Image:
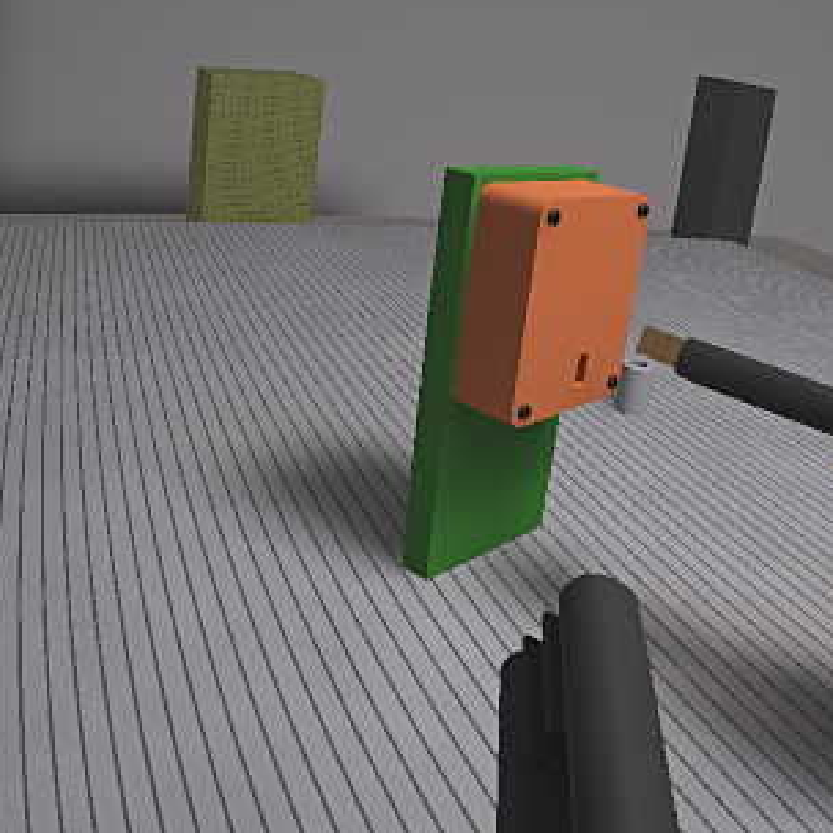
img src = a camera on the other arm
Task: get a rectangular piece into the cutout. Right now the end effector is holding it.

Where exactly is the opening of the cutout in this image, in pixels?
(582, 369)

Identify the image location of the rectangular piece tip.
(642, 339)

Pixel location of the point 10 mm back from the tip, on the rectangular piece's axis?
(666, 348)

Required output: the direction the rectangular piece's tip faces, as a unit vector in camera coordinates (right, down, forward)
[-0.73, -0.32, 0.61]

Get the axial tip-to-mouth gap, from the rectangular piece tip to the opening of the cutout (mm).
17.9 mm

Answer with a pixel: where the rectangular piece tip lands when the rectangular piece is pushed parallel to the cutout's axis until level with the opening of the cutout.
(598, 323)

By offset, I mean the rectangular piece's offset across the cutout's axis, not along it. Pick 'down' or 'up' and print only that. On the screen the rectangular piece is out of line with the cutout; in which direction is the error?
up

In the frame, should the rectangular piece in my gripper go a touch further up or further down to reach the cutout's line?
down

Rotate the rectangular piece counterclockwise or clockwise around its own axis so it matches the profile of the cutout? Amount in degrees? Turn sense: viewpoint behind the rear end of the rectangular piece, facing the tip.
Unclear from this view: probably between 8° counterclockwise and 53° counterclockwise. A closer look or another angle would help.

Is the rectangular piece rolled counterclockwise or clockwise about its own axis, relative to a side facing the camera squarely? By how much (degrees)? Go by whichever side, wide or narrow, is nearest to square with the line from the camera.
Can't tell exactly from this view: somewhere between 22° clockwise and 22° counterclockwise. A closer look or another angle would help.
